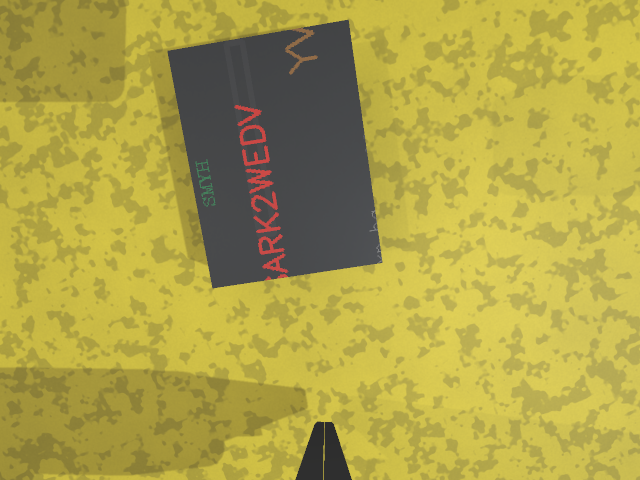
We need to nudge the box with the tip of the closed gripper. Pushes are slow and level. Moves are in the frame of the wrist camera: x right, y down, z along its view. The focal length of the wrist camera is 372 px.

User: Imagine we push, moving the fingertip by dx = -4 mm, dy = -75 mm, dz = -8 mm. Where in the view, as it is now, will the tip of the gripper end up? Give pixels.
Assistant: (310, 198)

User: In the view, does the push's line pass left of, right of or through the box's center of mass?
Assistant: Right of it

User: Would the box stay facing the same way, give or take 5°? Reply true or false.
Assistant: false
